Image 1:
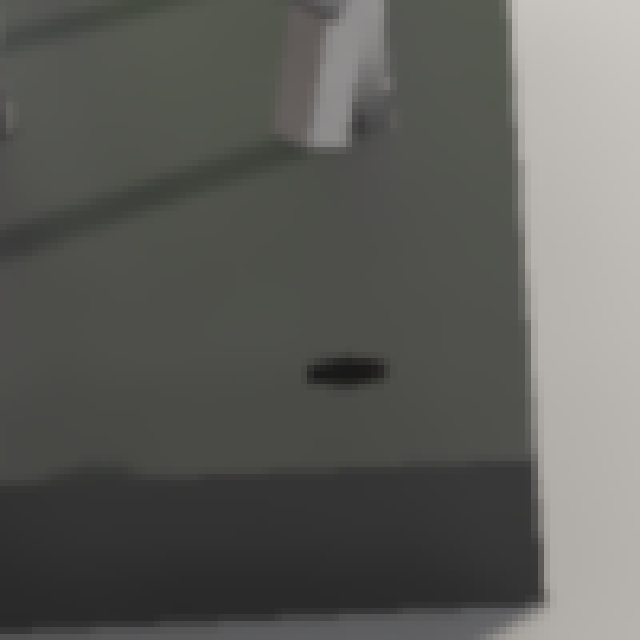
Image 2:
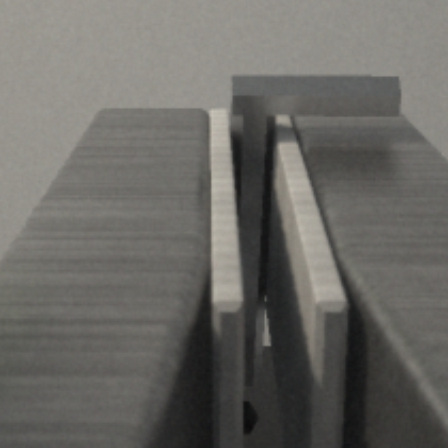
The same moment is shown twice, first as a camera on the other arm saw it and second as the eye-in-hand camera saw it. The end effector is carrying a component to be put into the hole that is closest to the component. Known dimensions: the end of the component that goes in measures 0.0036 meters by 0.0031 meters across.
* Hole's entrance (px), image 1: [346, 372]
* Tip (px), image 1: [309, 139]
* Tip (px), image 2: [242, 374]
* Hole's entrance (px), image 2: [239, 417]
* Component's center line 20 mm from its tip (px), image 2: [249, 208]
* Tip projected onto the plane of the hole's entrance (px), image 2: [239, 423]
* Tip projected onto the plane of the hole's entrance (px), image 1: [331, 372]

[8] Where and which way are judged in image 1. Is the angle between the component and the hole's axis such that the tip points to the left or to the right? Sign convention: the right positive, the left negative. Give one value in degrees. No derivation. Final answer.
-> -14

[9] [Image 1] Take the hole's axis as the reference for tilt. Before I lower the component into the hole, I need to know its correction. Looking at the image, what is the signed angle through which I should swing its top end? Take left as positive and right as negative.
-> 14°

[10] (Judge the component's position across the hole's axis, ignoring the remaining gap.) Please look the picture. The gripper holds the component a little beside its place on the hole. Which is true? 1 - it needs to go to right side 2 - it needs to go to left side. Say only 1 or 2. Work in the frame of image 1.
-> 1

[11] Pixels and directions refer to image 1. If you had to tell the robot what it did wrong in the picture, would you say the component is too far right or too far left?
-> I'd say it's too far left.

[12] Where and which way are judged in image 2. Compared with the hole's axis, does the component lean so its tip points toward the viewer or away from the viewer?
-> Toward

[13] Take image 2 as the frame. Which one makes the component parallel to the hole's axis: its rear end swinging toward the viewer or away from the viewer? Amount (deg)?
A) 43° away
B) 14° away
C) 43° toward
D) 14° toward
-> D
